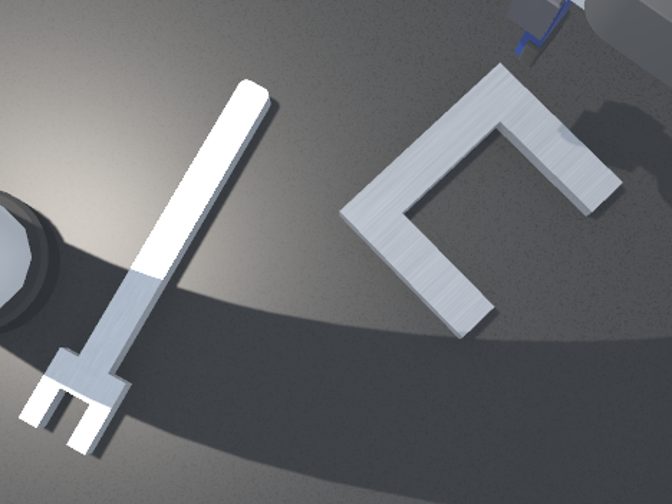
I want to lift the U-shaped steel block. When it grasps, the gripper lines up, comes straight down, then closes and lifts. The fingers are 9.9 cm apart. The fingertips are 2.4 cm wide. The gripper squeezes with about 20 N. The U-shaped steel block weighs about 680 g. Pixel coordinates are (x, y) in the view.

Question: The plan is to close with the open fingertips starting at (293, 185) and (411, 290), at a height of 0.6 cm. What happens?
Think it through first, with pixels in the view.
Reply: Way in: a finger hits the U-shaped steel block at (435, 282).
Answer: A finger hits the U-shaped steel block on the way in.
